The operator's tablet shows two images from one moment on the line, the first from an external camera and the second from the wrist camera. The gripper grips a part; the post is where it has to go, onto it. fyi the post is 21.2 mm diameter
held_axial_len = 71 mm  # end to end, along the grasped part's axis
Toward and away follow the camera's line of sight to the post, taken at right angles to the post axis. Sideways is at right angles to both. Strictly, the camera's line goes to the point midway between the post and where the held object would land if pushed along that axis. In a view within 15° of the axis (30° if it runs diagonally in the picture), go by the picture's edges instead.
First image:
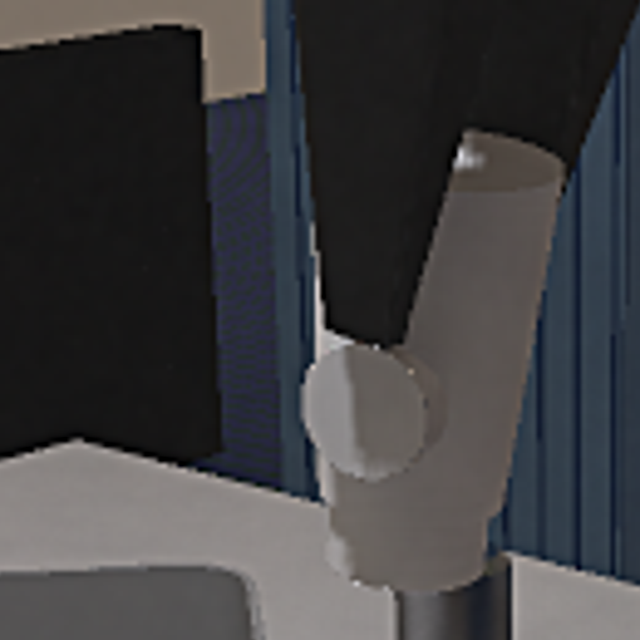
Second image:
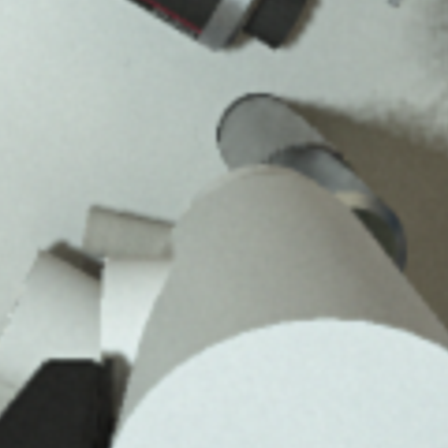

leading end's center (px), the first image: (405, 562)
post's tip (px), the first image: (452, 551)
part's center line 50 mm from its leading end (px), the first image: (428, 285)
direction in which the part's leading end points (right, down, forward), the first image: [-0.08, 0.86, 0.50]
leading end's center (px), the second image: (259, 248)
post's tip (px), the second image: (345, 258)
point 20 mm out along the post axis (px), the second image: (370, 293)
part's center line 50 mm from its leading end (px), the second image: (290, 402)
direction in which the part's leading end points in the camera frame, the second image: [0.02, -0.47, 0.88]
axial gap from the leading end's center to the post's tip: 1.8 mm
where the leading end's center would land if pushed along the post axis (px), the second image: (257, 245)
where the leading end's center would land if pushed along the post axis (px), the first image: (406, 572)

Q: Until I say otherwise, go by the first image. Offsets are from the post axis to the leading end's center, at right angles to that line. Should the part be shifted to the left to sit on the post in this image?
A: No

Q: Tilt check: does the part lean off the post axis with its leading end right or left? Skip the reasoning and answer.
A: left

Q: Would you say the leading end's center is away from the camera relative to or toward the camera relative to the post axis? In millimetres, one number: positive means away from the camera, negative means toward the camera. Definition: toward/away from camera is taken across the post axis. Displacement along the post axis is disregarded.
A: -12.1

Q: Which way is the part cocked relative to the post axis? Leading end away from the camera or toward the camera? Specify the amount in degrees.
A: away, 4°

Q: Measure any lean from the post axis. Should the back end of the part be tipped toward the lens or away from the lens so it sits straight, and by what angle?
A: Away from the lens, 4°
